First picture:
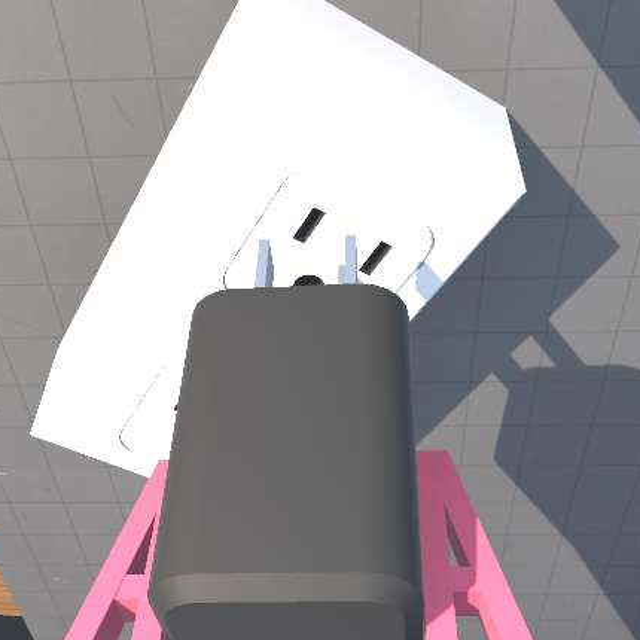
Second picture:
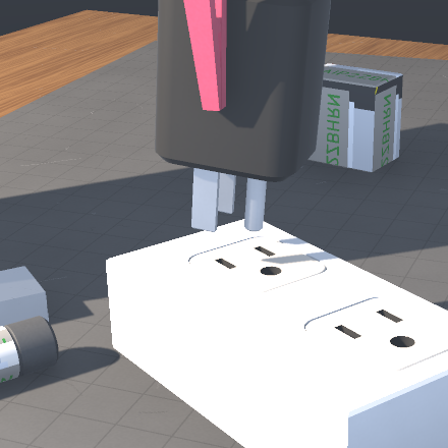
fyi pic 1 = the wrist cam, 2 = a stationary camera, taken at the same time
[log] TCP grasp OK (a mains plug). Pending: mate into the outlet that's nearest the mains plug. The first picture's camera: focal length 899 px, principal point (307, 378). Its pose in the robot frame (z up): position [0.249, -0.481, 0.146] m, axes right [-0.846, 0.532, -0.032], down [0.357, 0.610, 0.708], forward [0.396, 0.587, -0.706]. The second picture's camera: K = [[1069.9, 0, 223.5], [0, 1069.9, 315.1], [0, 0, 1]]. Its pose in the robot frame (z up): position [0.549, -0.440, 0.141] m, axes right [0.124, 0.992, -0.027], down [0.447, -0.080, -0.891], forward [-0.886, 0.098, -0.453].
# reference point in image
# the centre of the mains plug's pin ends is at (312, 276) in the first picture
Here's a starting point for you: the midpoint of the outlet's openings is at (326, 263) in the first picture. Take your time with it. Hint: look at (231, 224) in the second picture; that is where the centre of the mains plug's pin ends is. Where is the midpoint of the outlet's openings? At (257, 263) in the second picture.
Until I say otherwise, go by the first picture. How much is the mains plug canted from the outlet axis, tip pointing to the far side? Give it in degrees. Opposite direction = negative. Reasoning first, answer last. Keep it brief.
Tip at (312, 276)
50 mm back along its center line: (299, 572)
If it were straight, that would be at (299, 551)
The difference has a component of 22.0 px to the far side
At about 4.84 px/mm, that's 22.0 / 4.84 = 4.5 mm
Its tail end leans asin(4.5 / 50) = 5° that way, so its tip points to the near side
Answer: -5
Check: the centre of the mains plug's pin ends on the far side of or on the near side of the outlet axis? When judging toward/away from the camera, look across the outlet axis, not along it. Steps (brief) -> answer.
The first picture: tip at (312, 276), outlet at (326, 263)
The second picture: tip at (231, 224), outlet at (257, 263)
Let g be the gap along the axis, d the offset away from the first picture's camera, and s the offset to the right in the first picture
s ≈ -2.2 mm
In the first picture it looks 2.0 mm out along the axis: 0.61 g + 0.79 d + 0.01 s = 2.0
In the second picture it looks 10.1 mm out along the axis: 0.91 g - 0.17 d + 0.37 s = 10.1
Solving: g = 10.9 mm, d = -5.9 mm
Answer: near side
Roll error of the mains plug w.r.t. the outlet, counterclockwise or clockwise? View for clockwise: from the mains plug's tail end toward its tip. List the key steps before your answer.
Across its tip, its midline runs from (266, 278) to (358, 274)
Matched to the outlet, that would run from (271, 258) to (351, 293)
So it's rolled about 35° counterclockwise
Answer: counterclockwise
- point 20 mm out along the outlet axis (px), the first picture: (324, 345)
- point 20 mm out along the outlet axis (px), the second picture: (255, 190)
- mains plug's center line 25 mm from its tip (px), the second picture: (237, 130)
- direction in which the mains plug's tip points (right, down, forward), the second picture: [-0.05, 0.87, 0.49]
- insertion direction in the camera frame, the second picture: [0.03, 0.89, 0.45]
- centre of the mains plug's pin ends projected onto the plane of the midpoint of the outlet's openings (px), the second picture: (232, 263)
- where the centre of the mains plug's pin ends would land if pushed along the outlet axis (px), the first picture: (314, 234)
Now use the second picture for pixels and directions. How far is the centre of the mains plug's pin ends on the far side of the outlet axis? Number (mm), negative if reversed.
0.6
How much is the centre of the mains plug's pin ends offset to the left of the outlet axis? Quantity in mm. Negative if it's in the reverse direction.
6.3
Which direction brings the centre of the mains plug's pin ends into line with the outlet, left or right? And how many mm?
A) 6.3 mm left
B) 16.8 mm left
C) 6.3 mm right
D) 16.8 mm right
C
